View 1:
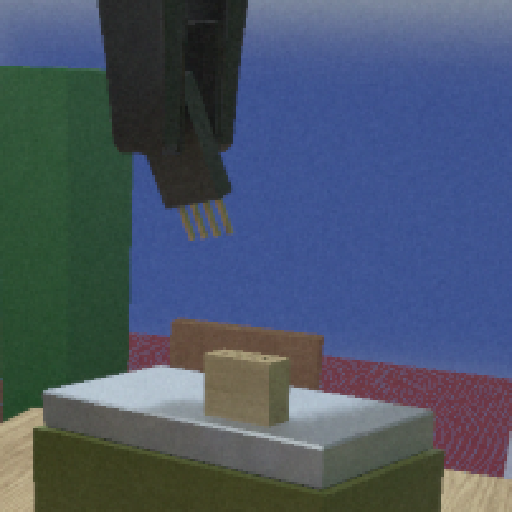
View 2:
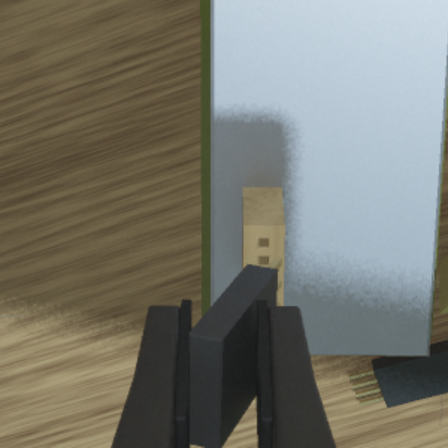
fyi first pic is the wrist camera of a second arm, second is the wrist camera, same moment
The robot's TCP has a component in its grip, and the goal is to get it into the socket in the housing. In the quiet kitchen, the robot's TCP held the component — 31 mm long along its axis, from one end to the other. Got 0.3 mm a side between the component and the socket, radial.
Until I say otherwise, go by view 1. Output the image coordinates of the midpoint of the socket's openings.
(246,355)
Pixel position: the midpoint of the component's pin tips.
(211,236)
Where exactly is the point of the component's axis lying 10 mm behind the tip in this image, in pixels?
(194,189)
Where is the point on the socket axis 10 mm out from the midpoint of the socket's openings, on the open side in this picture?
(246,306)
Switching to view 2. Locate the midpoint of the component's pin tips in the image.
(277,294)
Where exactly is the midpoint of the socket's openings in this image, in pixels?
(263,270)
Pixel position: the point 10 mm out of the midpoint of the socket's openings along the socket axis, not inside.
(265,305)
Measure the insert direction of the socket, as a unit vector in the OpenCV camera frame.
[0.02, -0.34, 0.94]
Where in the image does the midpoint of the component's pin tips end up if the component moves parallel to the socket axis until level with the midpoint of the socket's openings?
(272,215)
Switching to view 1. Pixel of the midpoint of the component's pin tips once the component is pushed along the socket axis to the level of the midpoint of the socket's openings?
(211,349)
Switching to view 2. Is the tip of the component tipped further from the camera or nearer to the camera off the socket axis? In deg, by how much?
10.6° further
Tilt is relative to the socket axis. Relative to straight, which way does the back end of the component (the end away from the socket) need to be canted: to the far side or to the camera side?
Far side
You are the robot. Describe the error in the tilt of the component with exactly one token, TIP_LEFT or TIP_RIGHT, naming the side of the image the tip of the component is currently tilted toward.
TIP_RIGHT
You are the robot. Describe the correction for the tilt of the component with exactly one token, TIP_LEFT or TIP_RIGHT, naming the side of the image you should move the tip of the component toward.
TIP_LEFT
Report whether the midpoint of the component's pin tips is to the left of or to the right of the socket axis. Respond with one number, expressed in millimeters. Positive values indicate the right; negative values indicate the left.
1.9
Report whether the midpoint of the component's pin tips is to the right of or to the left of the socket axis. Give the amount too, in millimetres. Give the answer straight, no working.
1.9 mm right
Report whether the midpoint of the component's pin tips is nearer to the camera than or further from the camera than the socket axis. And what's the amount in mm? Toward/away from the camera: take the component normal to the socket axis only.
10.4 mm nearer
